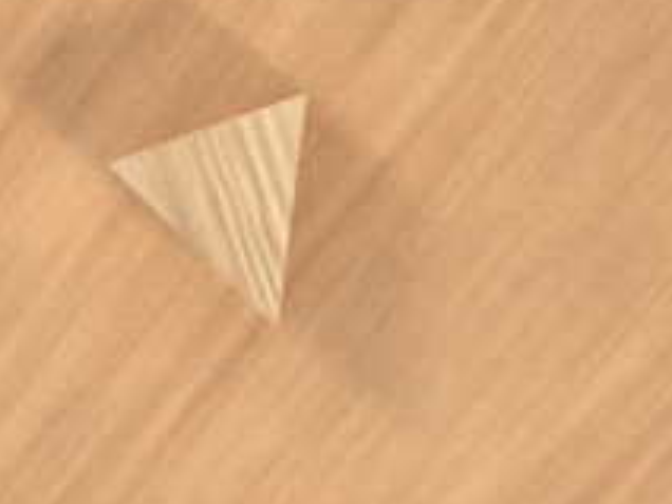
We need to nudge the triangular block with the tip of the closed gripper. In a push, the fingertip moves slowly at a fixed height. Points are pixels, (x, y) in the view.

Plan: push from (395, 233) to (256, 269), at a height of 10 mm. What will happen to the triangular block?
It slides, and turns clockwise by about 35° (seen from above).
